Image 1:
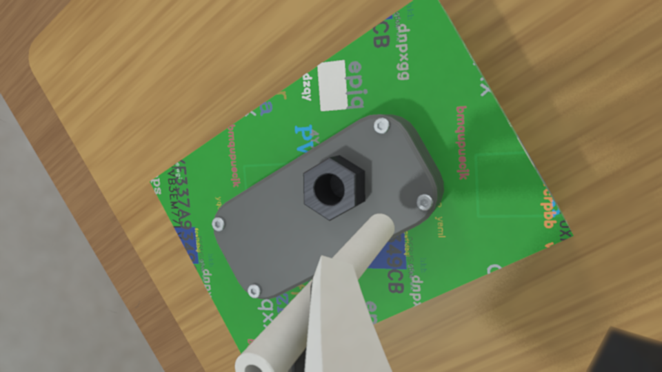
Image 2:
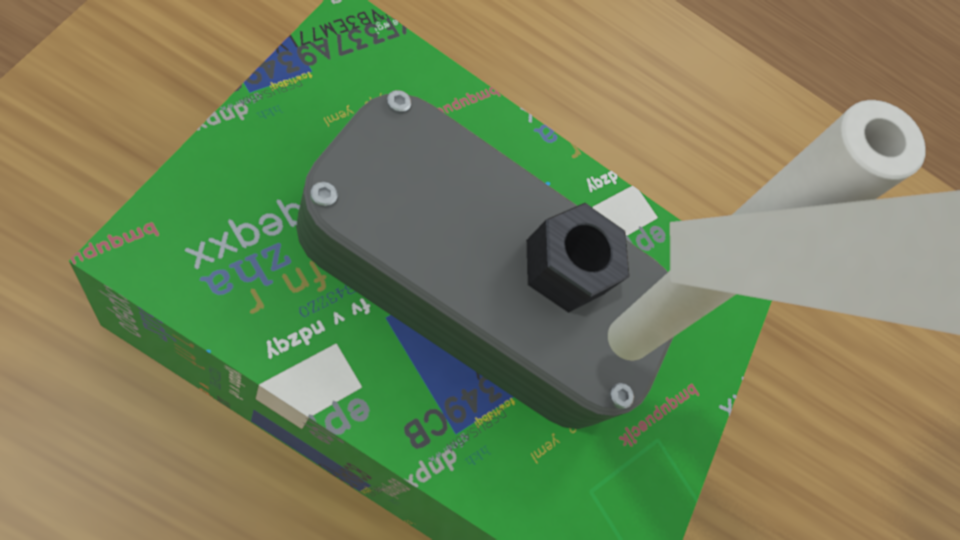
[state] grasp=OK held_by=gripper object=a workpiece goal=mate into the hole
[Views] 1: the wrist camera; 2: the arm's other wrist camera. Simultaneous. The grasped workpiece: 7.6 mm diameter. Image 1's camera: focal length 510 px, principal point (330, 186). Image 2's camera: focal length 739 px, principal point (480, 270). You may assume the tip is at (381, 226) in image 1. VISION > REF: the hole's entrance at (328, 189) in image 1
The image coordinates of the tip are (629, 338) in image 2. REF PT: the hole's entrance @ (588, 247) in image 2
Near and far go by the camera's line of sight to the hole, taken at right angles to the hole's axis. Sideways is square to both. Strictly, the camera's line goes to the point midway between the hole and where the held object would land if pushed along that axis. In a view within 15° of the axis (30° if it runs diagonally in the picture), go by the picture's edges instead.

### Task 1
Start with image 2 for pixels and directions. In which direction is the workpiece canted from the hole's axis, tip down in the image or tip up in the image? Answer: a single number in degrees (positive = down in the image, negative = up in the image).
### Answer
+5

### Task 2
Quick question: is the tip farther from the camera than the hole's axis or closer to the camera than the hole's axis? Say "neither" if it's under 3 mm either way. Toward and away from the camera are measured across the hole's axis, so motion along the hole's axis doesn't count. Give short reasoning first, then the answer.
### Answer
Image 2: tip at (629, 338), hole at (588, 247)
Image 1: tip at (381, 226), hole at (328, 189)
Let g be the gap along the axis, d the offset away from image 2's camera, and s the offset downward in image 2
s ≈ 17.2 mm
In image 2 it looks -4.7 mm out along the axis: 0.58 g + 0.81 d - 0.09 s = -4.7
In image 1 it looks 14.7 mm across the axis (down is positive): -0.96 d + 0.28 s = 14.7
Solving: g = 8.9 mm, d = -10.3 mm
=> closer

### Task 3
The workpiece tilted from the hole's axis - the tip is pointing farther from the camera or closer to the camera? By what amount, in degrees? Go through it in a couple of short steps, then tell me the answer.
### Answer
If it were straight, the workpiece would be seen about 34° from end-on
It's seen about 24° from end-on
Its back end leans 34 - 24 = 10° closer to the camera, so its tip points farther from the camera
=> farther, 10 degrees

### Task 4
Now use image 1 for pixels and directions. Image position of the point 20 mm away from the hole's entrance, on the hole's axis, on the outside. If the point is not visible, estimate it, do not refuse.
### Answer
(302, 200)

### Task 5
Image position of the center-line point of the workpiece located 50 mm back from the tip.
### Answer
(299, 322)

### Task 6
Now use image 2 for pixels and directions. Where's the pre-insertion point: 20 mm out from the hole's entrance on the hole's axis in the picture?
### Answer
(643, 201)

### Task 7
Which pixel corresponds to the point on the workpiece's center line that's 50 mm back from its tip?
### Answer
(786, 214)

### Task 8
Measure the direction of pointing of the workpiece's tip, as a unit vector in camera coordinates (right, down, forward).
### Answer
[-0.14, 0.34, 0.93]

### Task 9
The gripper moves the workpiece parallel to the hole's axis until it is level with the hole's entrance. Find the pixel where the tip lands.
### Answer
(605, 351)

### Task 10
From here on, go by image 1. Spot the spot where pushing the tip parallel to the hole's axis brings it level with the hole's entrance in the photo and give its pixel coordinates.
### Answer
(388, 220)
